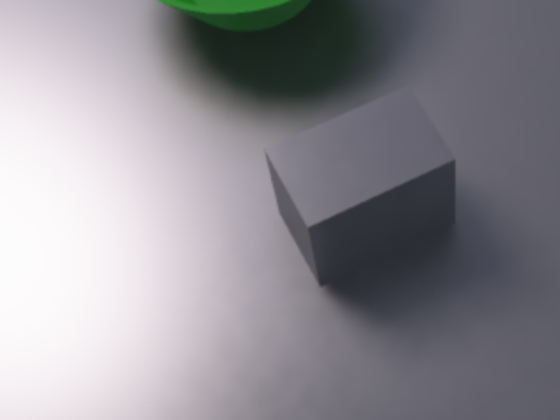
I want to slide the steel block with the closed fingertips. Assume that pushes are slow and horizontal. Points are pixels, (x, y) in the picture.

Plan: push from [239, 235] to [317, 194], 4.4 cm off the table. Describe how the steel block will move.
It slides along with almost no turn.
